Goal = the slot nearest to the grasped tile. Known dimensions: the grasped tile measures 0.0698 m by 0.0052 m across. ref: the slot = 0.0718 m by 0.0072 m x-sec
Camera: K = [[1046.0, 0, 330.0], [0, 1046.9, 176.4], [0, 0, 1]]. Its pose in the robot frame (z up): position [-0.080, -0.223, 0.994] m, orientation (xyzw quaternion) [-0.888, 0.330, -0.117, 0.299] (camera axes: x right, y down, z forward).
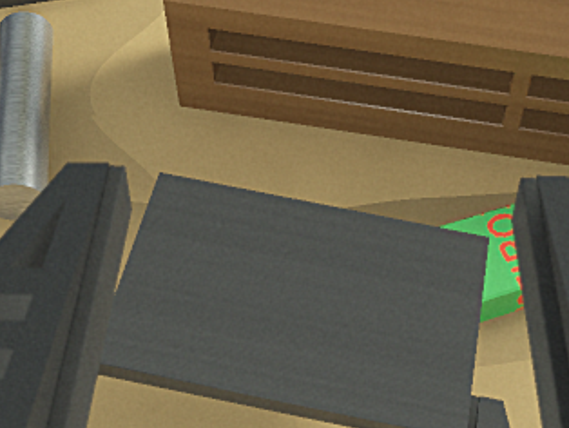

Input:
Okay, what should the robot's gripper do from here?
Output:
Roll the grasped tile 4° anticlockwise, as seen from its rear end. Then slide it straight in.
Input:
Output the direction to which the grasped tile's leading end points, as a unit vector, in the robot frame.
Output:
[0.78, 0.62, 0.00]
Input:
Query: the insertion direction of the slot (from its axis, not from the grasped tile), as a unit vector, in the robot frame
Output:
[0.78, 0.62, 0.00]
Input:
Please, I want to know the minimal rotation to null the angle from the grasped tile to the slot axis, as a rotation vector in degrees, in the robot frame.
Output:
[0, 0, 0]
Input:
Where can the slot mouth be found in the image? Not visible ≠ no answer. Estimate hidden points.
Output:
(358, 61)
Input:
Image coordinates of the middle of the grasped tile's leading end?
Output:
(322, 210)
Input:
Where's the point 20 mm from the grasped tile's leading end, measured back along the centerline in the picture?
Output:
(303, 291)
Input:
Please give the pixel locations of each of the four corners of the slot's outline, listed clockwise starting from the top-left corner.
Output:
(208, 29), (513, 73), (509, 94), (210, 50)
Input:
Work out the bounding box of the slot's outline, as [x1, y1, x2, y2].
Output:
[208, 29, 513, 94]
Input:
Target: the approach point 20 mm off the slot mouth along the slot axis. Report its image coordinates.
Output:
(342, 125)
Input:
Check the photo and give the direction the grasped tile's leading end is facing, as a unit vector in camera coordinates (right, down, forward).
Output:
[0.19, -0.78, 0.60]
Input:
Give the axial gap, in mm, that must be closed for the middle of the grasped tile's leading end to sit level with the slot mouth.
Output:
44 mm
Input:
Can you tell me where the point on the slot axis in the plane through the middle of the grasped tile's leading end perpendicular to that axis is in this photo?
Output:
(322, 210)
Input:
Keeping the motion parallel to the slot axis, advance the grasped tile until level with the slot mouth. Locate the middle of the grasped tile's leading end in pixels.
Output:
(358, 62)
